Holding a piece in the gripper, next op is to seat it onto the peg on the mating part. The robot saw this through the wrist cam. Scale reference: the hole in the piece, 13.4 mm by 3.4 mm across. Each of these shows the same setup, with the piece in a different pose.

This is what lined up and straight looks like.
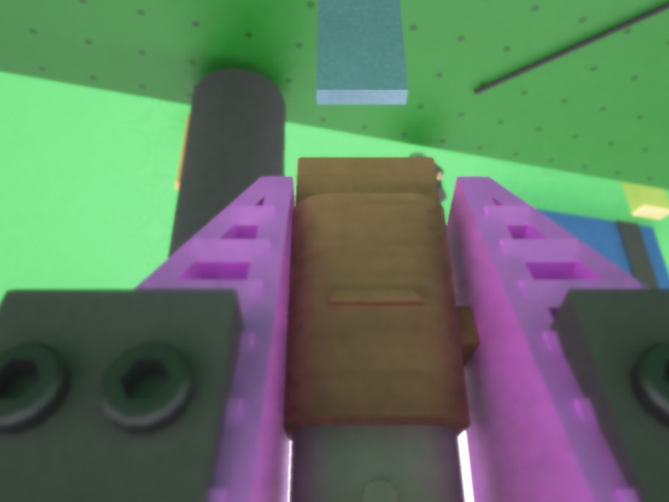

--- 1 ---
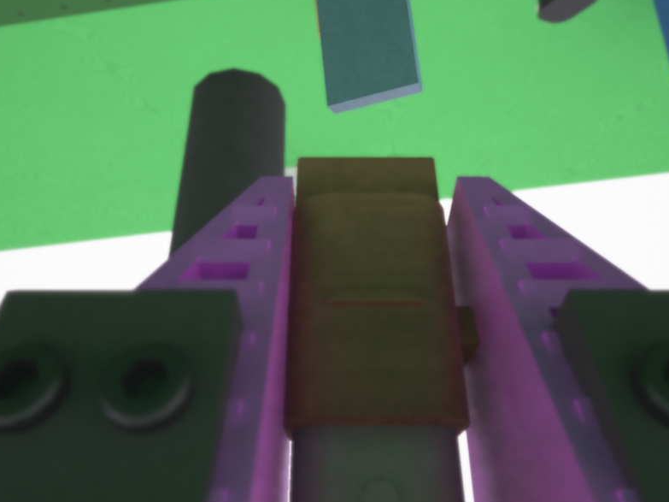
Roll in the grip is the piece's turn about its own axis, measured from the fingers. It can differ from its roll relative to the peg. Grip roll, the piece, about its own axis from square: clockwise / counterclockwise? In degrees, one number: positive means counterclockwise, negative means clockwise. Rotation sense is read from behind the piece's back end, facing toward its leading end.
0
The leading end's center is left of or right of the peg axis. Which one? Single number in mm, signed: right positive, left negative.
-2.5

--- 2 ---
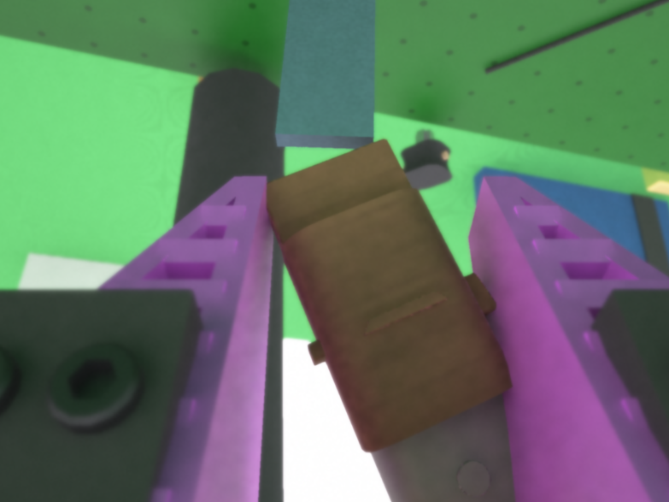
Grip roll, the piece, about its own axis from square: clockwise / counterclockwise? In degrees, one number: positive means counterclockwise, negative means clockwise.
-1
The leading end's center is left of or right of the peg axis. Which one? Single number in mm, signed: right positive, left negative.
0.0

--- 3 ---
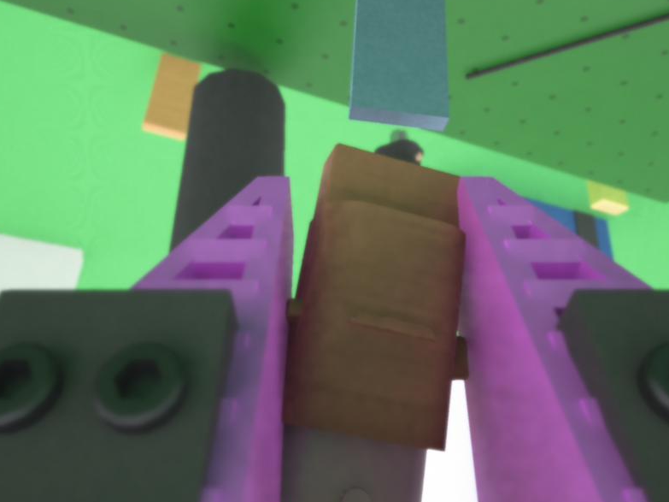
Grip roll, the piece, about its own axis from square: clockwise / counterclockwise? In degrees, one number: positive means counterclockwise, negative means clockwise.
-14
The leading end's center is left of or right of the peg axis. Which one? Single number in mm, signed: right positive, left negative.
-0.5

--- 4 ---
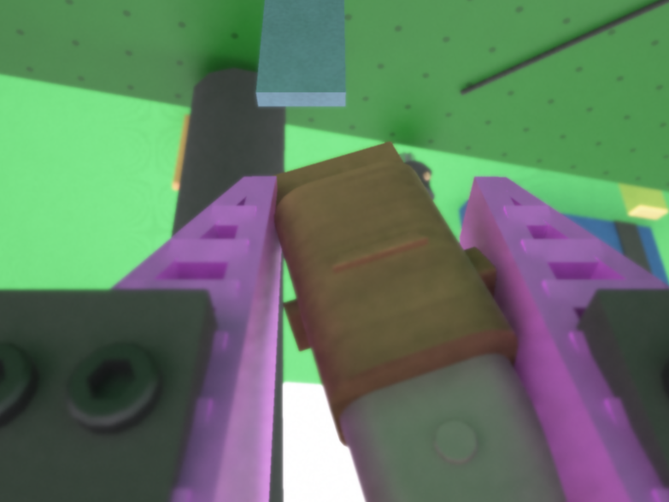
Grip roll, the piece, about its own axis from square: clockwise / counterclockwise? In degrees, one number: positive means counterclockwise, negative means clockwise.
8
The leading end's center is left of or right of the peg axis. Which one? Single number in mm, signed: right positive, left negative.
4.5

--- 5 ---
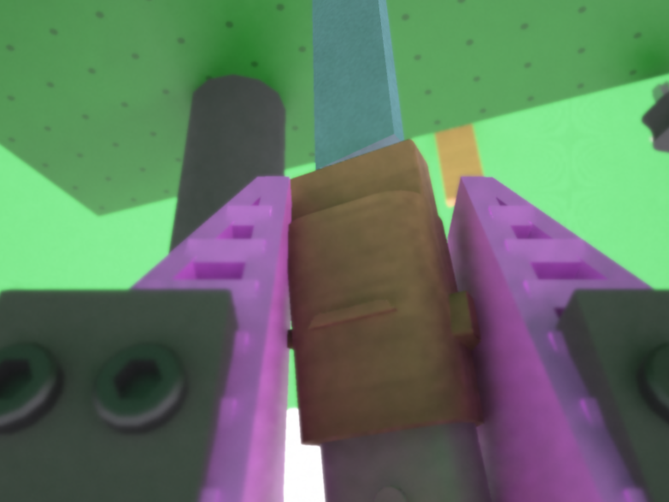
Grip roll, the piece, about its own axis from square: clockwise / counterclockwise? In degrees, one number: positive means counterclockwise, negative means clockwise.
25
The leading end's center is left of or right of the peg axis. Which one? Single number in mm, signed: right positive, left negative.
-0.4

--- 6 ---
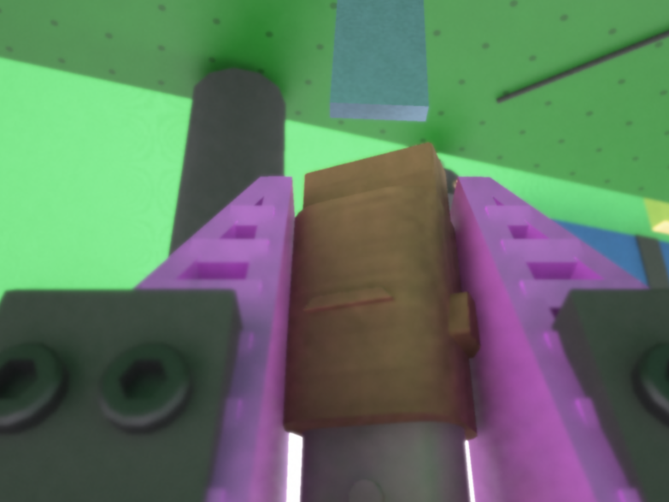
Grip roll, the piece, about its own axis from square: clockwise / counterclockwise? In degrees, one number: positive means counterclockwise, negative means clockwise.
24
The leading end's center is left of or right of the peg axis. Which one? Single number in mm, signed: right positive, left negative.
-0.4

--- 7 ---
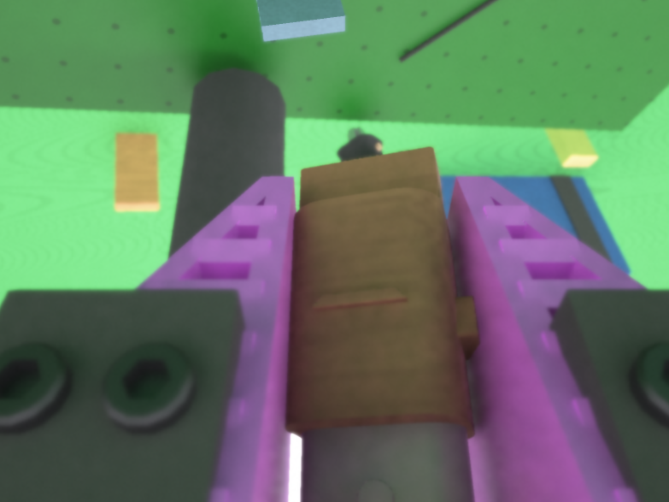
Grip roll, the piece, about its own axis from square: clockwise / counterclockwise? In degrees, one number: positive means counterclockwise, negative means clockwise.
16
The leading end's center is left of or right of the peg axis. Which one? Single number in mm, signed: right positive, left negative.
4.2
